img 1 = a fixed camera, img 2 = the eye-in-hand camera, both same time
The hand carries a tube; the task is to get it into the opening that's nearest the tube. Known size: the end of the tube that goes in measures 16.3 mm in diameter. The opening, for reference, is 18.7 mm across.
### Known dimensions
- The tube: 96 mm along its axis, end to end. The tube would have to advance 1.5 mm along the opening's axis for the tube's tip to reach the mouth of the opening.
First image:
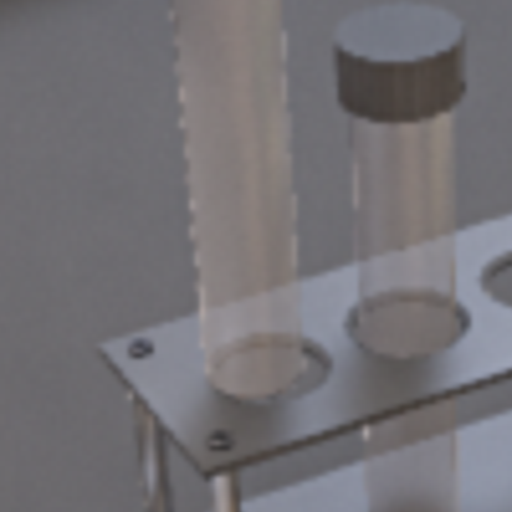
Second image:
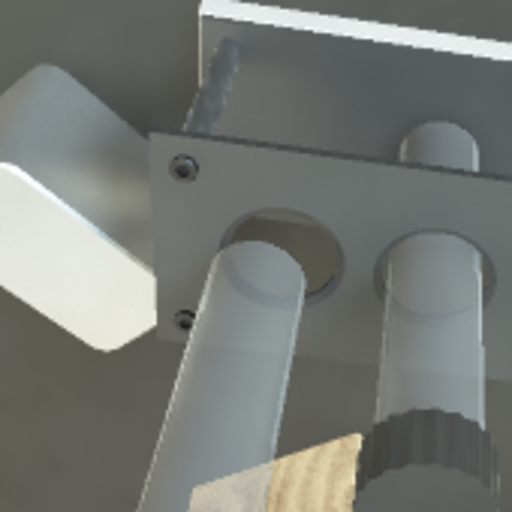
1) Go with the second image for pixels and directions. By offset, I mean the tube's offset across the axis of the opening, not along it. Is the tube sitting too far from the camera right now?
Yes

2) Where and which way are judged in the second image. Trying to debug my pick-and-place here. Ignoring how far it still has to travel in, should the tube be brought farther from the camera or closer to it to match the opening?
Closer

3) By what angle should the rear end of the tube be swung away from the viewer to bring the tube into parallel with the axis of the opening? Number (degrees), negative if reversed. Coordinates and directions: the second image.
0
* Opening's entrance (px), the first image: (268,367)
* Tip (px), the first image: (255,374)
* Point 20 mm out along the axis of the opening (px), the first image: (260,263)
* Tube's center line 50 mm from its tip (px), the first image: (233,98)
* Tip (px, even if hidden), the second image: (258,276)
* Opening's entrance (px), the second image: (282,260)
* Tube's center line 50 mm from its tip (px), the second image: (205,496)
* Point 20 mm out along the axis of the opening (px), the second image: (265,335)
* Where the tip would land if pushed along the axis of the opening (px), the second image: (260,271)
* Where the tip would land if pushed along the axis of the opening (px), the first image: (255,382)
